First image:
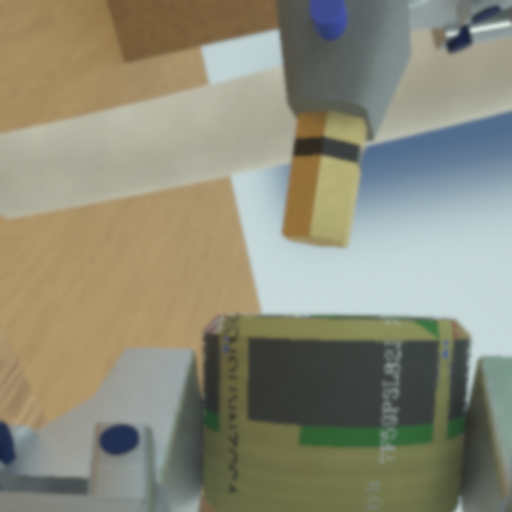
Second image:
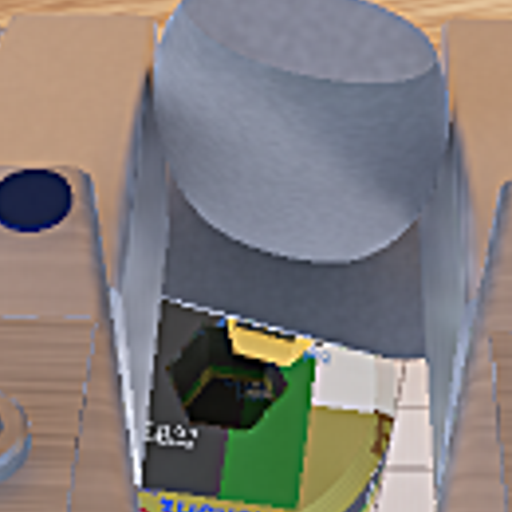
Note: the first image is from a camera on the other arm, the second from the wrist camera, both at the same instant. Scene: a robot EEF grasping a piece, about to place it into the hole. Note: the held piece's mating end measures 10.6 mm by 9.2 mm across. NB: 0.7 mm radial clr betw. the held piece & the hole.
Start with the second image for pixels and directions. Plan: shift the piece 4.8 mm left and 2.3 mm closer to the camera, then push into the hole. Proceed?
No. Swing the piece's tail end 7 deg farther from the camera, pivoting on its leading end. Roll it 7 deg counterclockwise, as seen from its tail end. Then make that move, and slide it straight in.
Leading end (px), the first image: (315, 242)
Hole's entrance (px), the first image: (334, 316)
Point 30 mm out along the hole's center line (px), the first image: (342, 85)
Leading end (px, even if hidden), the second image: (274, 316)
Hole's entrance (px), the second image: (227, 375)
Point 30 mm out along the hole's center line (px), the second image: (217, 256)
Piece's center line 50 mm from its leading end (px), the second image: (297, 122)
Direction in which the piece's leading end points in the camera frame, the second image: [0.05, 0.30, 0.95]
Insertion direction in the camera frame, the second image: [0.07, 0.42, 0.90]
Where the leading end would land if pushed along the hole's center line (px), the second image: (274, 353)
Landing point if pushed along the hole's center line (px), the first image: (313, 315)
